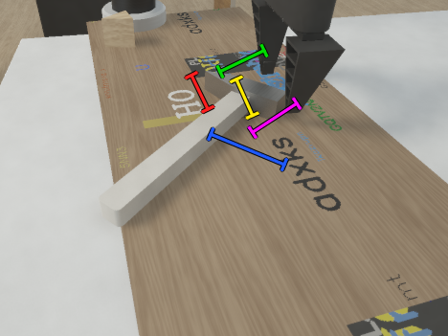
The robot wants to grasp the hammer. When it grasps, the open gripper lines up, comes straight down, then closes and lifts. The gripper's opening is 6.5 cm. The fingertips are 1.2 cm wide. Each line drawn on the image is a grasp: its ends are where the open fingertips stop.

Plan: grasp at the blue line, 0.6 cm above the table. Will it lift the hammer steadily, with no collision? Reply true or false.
false
